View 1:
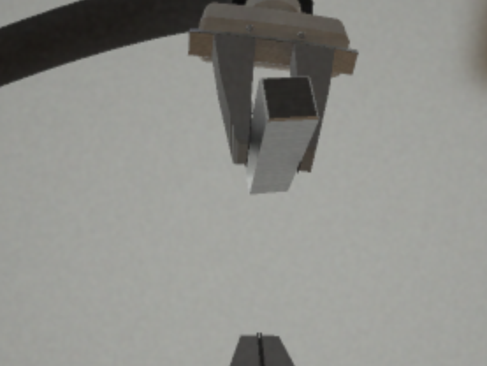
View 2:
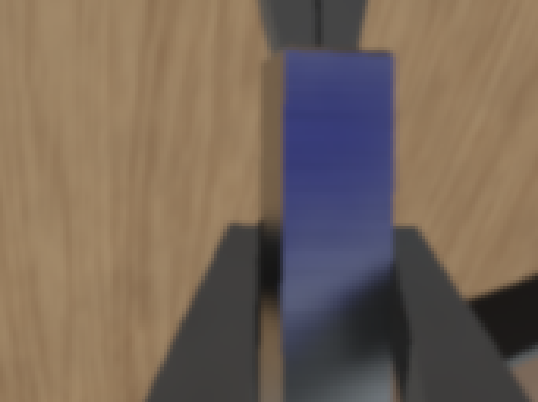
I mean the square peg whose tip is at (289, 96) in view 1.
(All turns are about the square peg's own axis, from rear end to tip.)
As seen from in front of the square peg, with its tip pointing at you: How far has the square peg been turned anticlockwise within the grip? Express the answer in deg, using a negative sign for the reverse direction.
12

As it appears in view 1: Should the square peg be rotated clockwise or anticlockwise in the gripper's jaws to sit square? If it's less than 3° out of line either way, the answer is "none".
Clockwise

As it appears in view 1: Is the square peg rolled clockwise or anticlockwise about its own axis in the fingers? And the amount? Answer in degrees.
12° anticlockwise
